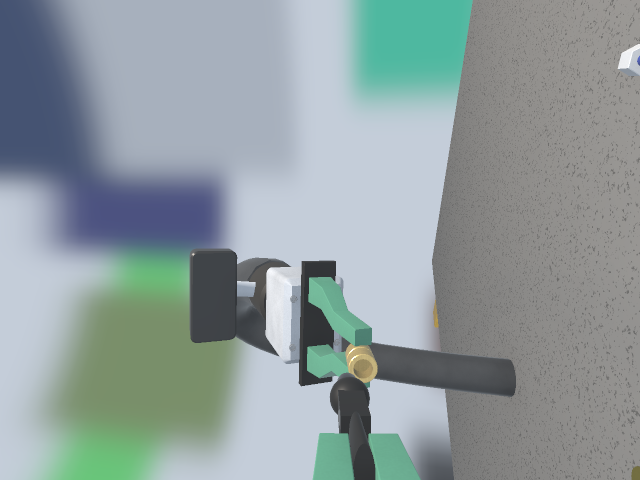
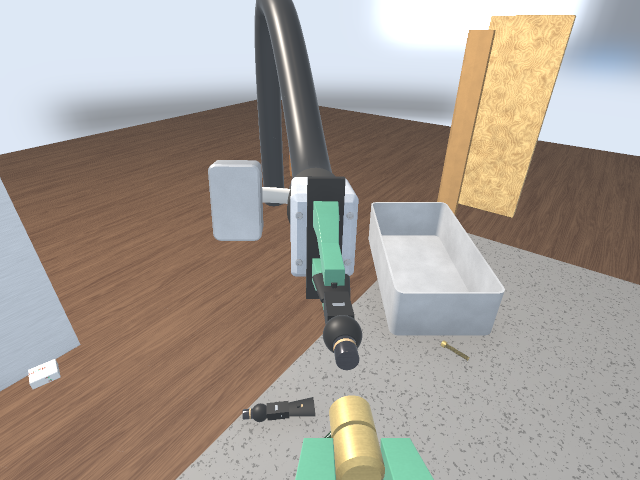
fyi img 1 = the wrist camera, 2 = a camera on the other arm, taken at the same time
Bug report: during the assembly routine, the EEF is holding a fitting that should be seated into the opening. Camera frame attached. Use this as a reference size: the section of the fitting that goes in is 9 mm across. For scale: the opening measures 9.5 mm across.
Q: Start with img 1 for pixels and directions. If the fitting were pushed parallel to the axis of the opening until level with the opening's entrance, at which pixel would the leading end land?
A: (345,370)
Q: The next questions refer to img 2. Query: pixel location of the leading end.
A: (347,361)
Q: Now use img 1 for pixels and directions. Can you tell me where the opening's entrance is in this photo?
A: (363,368)
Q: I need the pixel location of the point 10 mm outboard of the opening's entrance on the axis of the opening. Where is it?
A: (365,376)
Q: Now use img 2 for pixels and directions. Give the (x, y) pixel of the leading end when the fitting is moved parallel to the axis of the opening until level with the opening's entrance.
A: (353,390)
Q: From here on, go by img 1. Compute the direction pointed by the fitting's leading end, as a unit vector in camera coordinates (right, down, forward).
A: [0.01, -0.01, 1.00]
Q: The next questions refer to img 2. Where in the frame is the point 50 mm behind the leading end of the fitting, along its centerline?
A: (334,293)
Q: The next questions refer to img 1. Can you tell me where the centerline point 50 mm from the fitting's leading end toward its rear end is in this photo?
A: (357,445)
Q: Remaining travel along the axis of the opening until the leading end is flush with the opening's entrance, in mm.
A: 15 mm
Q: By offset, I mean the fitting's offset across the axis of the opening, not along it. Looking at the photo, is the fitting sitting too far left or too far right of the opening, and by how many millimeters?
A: Too far left, 9 mm
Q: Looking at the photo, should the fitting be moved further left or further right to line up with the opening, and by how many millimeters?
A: Further right, 9 mm
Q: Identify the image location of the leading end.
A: (347,382)
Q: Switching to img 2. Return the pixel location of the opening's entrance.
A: (349,410)
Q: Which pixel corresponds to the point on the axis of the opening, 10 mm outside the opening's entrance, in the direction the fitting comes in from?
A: (346,388)
